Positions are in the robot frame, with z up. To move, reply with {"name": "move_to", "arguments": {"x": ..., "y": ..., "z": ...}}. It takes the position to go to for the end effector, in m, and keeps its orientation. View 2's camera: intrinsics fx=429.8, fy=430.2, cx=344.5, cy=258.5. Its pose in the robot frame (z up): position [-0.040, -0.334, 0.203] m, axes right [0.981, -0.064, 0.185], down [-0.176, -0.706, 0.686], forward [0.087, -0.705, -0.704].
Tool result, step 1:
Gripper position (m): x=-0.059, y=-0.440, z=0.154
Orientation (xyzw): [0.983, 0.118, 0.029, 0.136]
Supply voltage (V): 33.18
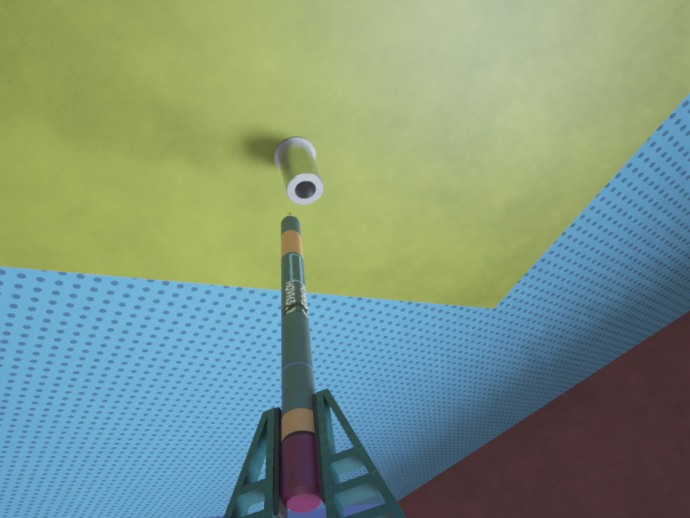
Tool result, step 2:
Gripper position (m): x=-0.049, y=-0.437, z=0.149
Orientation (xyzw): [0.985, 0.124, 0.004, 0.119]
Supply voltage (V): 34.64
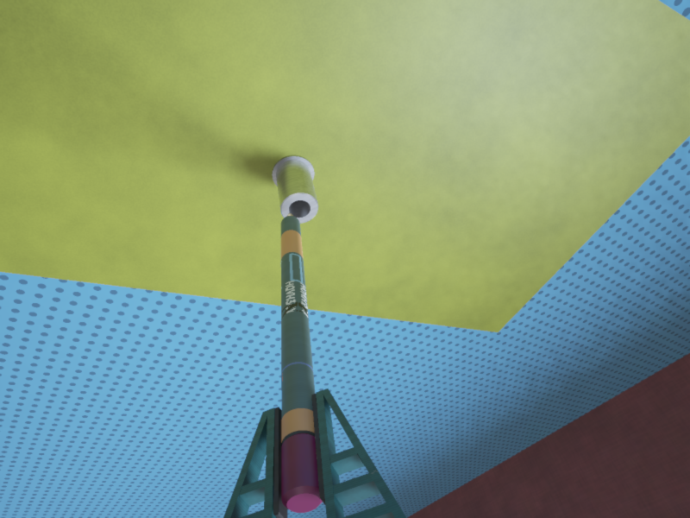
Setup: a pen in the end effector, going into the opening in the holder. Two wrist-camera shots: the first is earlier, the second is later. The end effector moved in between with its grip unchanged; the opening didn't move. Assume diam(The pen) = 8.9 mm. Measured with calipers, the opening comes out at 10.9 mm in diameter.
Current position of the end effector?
x=-0.049, y=-0.437, z=0.149
